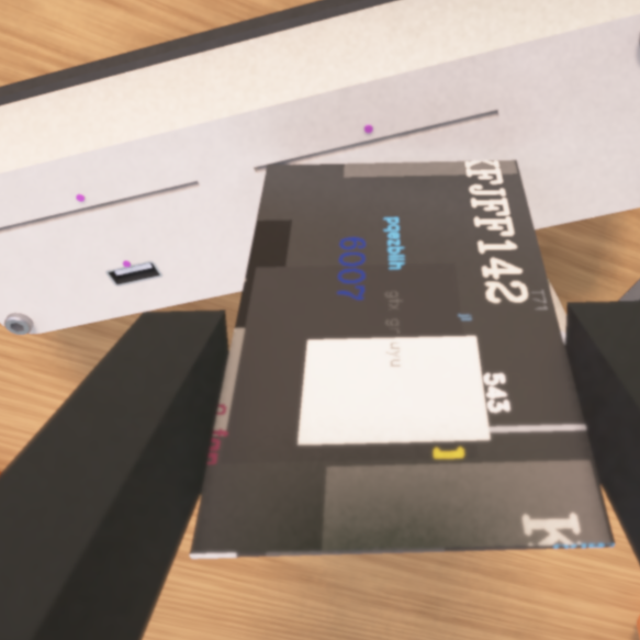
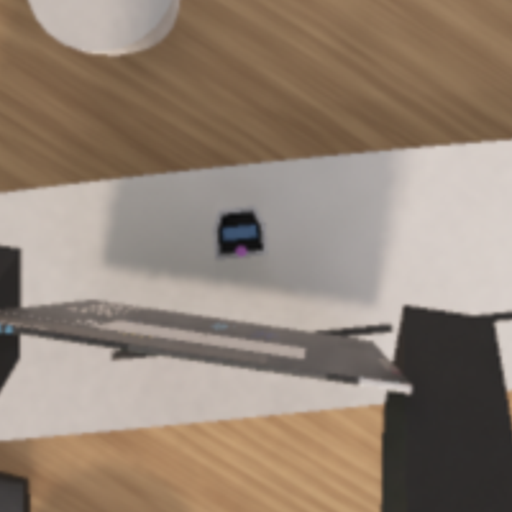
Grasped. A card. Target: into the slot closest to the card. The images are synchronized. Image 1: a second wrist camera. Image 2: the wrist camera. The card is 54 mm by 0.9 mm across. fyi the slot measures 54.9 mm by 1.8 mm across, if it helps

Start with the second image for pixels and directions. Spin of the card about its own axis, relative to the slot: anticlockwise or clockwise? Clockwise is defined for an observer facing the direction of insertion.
clockwise

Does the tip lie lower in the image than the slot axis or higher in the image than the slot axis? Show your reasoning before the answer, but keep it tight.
Tip at (231, 322), slot at (250, 342)
Gap along the axis ≈ 3.1 mm
Pushed straight in, it lands at (232, 321)
Its miss has a component of 20.8 px toward the top of the picture
Scale that way ≈ 5.19 px/mm
Offset = 20.8 / 5.19 = 4.0 mm
Final answer: higher
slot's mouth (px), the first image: (373, 142)
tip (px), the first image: (392, 163)
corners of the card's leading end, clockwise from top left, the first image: (273, 164), (510, 159), (510, 162), (274, 167)
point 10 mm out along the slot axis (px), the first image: (373, 169)
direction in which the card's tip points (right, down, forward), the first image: [-0.02, -0.66, 0.75]
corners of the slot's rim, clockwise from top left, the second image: (113, 351), (389, 323), (390, 332), (114, 360)
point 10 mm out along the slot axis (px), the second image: (247, 345)
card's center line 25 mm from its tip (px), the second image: (220, 328)
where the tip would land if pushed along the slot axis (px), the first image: (392, 155)

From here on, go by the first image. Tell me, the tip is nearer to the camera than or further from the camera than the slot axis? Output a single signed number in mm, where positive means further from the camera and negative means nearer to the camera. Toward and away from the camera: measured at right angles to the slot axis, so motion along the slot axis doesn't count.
3.4

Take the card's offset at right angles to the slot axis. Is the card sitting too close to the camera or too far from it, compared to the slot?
Too far
